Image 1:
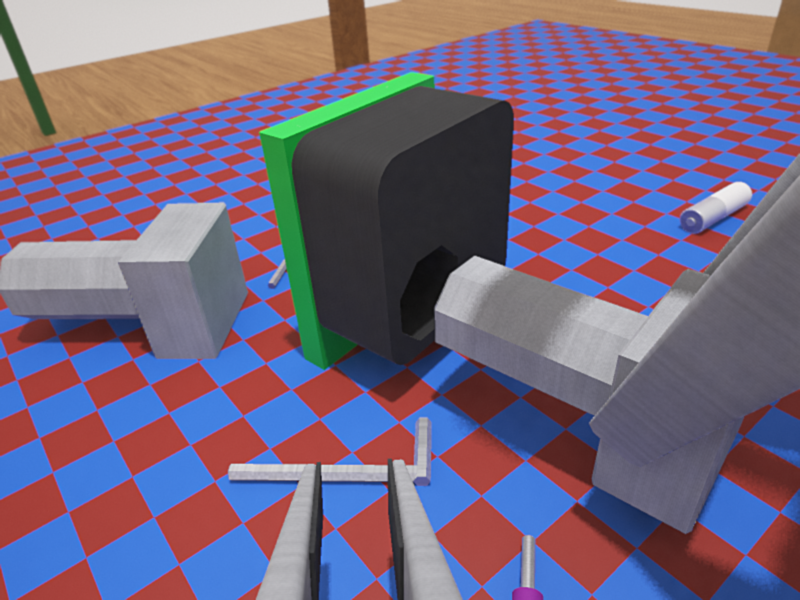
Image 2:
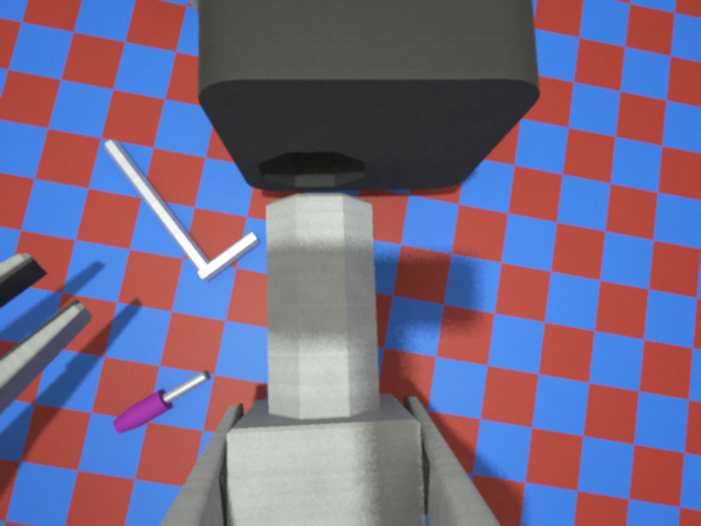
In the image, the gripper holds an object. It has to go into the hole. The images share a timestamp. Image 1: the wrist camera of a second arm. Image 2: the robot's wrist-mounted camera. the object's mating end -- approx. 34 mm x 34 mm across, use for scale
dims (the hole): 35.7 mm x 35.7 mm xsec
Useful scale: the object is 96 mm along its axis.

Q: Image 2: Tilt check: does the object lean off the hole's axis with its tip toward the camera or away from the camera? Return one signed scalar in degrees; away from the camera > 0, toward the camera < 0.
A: 0
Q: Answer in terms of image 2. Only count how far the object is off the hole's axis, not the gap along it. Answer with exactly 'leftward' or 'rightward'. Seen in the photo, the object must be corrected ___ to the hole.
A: leftward
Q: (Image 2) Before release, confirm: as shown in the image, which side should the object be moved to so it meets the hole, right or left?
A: Left
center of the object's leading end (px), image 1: x=460, y=302
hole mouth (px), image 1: x=430, y=294
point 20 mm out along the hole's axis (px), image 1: x=475, y=312
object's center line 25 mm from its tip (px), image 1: x=519, y=326
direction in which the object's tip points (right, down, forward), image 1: [-0.77, -0.33, 0.54]
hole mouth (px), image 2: x=313, y=171
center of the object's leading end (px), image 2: x=319, y=206
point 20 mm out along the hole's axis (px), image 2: x=314, y=229
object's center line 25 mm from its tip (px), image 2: x=321, y=280
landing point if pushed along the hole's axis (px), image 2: x=318, y=171
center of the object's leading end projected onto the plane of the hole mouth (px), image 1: x=433, y=291
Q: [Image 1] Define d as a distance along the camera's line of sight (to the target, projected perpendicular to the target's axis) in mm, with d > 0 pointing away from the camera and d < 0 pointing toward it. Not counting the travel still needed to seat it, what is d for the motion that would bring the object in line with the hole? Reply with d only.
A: -1.3
